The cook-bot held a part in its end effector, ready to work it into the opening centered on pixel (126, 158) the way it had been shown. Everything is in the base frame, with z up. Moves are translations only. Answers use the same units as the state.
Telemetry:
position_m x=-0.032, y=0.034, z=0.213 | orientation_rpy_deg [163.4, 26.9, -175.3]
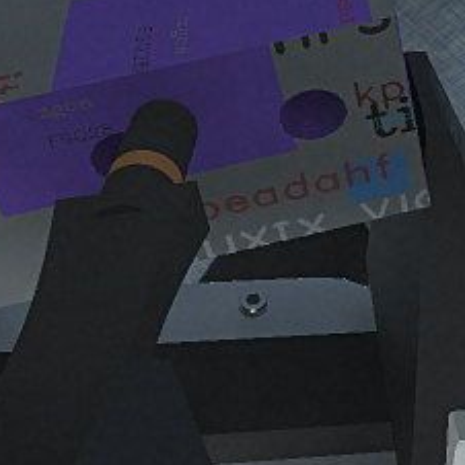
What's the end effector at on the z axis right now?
0.213
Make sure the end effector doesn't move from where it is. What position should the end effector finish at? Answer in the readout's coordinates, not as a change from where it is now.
x=-0.032, y=0.034, z=0.213
